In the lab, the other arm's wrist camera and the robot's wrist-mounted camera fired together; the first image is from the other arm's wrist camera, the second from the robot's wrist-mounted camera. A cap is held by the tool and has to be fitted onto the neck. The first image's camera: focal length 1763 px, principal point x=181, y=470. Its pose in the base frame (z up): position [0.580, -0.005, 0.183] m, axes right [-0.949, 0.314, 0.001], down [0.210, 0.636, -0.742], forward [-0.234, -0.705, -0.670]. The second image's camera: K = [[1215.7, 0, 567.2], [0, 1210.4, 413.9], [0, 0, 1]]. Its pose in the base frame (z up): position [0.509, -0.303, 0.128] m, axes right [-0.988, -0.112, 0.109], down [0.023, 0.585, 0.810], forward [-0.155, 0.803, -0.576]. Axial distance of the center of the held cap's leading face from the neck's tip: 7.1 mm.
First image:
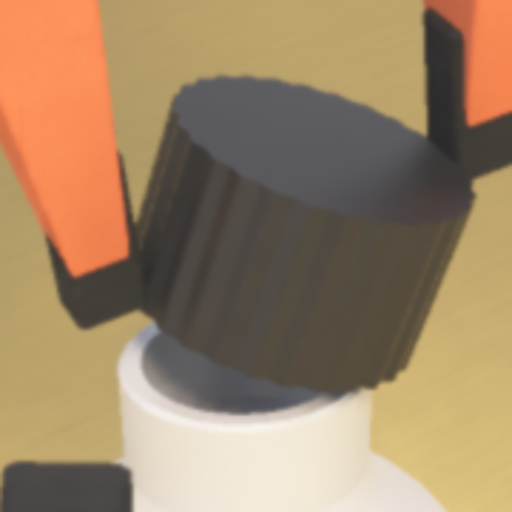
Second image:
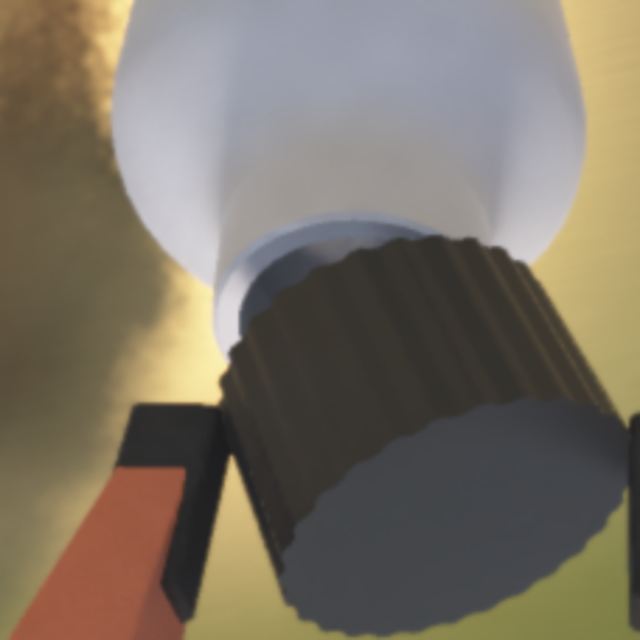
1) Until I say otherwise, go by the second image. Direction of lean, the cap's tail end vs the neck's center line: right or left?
right
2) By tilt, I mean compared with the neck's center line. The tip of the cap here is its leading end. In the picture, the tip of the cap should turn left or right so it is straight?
right
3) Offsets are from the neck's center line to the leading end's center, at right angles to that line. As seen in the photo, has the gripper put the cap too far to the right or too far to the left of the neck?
It has put it too far to the right.
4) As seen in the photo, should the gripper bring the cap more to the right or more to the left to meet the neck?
It should bring it more to the left.
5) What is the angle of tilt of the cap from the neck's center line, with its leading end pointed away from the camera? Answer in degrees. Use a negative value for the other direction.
-4
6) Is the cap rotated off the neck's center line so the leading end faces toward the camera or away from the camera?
toward
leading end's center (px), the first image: x=268, y=308
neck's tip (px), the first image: x=244, y=358
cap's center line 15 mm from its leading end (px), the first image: x=302, y=212
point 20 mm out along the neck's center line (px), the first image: x=241, y=229
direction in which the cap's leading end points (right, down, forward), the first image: [-0.28, 0.80, 0.53]
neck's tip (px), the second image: x=358, y=329
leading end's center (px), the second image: x=390, y=367
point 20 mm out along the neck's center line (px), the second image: x=359, y=448
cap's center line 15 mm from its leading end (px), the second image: x=434, y=460
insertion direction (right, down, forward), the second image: [-0.12, -0.72, 0.68]
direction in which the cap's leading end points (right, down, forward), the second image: [-0.41, -0.73, 0.54]
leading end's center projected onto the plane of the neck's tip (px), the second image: x=389, y=327
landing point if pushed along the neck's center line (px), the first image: x=268, y=352
